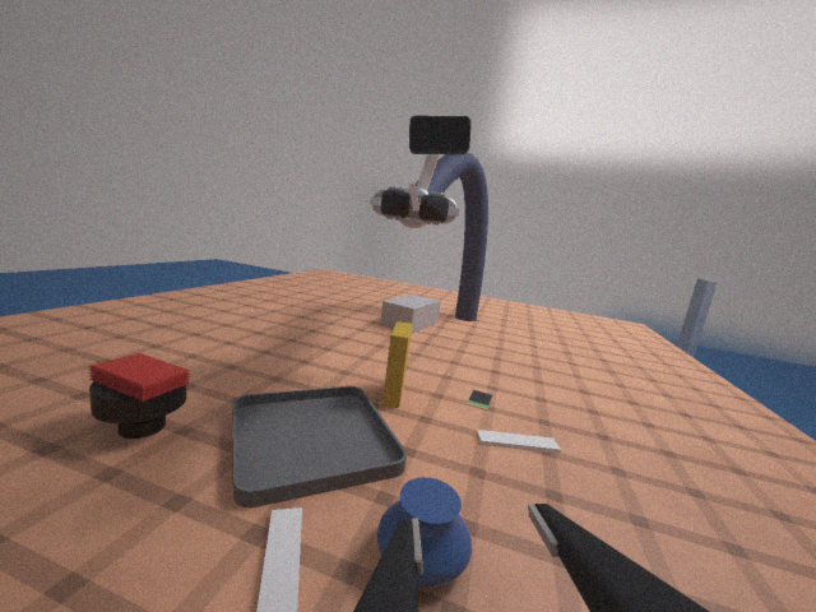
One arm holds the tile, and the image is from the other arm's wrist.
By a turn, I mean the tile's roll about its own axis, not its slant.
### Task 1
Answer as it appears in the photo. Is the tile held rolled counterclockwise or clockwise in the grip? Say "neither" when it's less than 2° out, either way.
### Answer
Counterclockwise
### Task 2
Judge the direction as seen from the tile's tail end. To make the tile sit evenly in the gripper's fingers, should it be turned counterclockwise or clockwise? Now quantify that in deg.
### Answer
Counterclockwise, 17°
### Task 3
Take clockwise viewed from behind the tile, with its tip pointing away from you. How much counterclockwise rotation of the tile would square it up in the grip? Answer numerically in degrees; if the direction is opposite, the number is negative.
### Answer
17
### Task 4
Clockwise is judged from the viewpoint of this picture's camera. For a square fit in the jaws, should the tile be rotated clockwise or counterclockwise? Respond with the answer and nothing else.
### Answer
Clockwise
